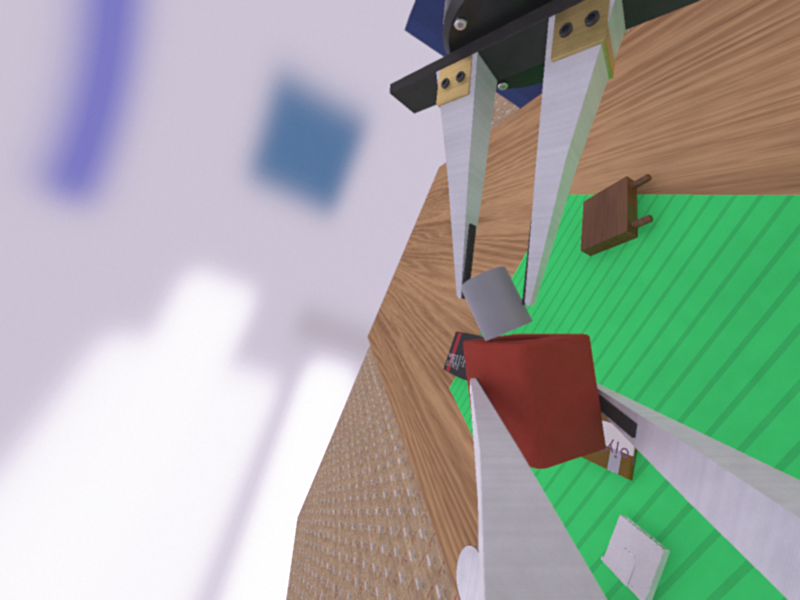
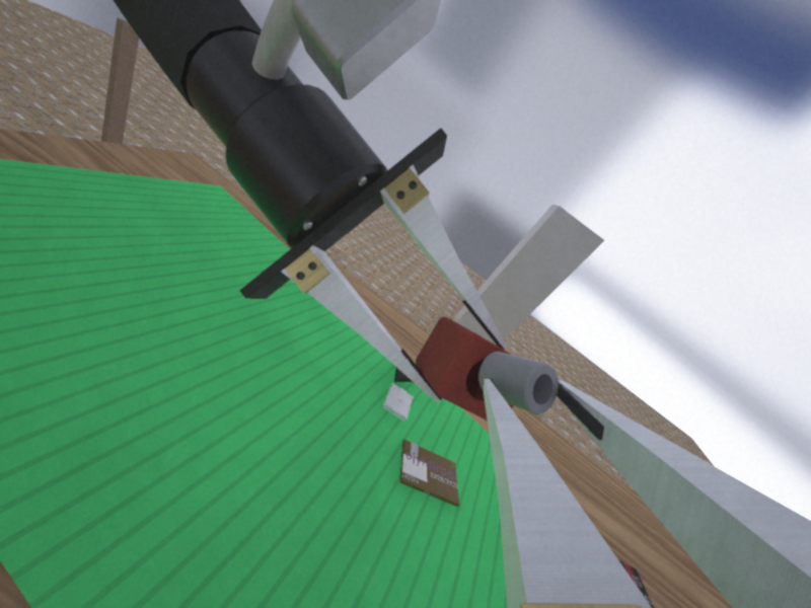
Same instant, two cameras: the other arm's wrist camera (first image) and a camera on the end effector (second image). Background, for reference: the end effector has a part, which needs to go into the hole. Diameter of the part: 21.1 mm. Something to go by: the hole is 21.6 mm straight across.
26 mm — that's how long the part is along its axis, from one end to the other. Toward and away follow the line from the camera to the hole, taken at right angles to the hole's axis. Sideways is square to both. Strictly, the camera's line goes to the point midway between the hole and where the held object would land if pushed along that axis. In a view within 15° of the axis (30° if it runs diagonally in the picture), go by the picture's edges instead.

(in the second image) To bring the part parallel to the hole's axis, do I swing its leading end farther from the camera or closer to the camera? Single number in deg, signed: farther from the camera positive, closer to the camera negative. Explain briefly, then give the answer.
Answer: Leading end at (495, 373)
20 mm back along its center line: (531, 385)
If it were straight, that would be at (519, 391)
The difference has a component of 7.6 px farther from the camera
At about 2.02 px/mm, that's 7.6 / 2.02 = 3.8 mm
Its back end leans asin(3.8 / 20) = 11° that way, so its leading end points closer to the camera
So: 11
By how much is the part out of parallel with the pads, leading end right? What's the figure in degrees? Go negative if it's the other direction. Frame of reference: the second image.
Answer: -30
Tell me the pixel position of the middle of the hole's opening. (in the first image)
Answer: (518, 337)
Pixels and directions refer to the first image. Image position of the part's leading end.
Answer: (508, 331)
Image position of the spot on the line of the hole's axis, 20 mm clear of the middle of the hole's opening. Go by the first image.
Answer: (512, 291)
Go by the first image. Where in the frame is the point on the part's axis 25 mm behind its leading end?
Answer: (483, 278)
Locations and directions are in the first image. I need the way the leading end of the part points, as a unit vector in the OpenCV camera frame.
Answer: [0.38, 0.90, -0.20]
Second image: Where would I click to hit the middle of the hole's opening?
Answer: (487, 381)
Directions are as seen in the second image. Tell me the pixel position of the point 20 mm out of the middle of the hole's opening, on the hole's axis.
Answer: (509, 399)
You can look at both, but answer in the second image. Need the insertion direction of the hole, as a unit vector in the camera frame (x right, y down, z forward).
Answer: [-0.22, -0.14, 0.97]
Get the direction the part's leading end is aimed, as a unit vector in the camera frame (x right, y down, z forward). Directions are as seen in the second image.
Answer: [-0.51, -0.05, 0.86]
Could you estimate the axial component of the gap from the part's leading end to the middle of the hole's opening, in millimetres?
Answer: 3.5 mm
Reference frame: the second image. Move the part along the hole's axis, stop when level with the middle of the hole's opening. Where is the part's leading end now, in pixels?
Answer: (492, 371)
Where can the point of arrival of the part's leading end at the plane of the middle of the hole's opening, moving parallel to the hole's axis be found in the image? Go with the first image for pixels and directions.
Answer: (509, 339)
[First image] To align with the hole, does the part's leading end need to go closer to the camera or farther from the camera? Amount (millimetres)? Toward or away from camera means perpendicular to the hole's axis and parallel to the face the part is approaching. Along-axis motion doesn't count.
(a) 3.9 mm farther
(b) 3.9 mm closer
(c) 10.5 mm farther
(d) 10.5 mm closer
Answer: a
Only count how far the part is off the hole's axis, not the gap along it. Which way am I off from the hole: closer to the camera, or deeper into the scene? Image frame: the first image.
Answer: Closer to the camera.
